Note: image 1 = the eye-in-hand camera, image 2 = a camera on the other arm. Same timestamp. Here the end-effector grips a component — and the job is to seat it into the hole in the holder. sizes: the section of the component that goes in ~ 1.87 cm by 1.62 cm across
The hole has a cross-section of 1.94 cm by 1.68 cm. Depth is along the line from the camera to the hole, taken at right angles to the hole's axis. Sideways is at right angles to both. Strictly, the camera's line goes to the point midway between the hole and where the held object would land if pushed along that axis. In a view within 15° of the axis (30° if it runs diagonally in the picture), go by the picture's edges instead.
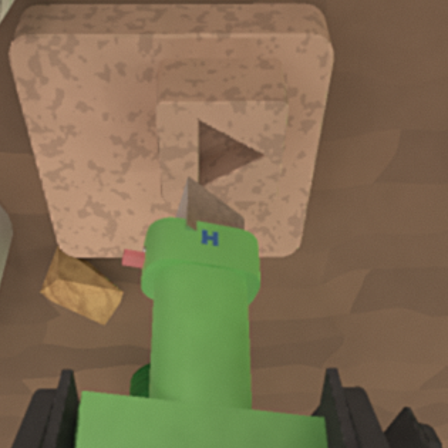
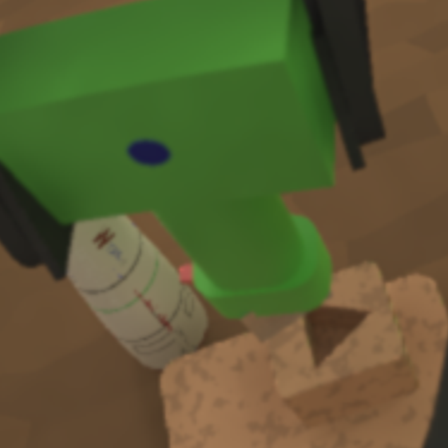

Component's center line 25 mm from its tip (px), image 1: (200, 294)
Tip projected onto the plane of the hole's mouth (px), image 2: (309, 339)
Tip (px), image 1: (200, 208)
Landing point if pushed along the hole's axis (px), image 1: (200, 162)
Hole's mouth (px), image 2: (328, 326)
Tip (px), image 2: (286, 301)
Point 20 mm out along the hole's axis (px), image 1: (222, 208)
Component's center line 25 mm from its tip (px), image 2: (250, 250)
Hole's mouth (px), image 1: (220, 156)
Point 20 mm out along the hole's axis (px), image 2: (303, 282)
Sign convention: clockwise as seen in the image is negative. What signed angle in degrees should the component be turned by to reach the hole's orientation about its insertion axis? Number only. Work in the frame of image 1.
14.5
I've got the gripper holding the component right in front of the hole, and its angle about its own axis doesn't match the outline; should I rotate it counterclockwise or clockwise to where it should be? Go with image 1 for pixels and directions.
Rotate it 14.5° counterclockwise.
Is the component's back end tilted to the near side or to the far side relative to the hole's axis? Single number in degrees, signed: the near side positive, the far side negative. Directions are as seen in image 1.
-7.6
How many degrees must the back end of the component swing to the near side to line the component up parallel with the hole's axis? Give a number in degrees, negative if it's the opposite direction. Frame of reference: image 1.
7.6
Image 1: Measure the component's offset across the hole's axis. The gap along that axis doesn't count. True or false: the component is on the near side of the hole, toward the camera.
False
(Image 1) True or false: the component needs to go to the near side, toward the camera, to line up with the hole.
True
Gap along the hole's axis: 17.7 mm
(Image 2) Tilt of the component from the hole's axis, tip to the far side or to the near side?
Far side
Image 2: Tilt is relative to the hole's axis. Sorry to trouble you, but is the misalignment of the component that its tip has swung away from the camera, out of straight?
Yes
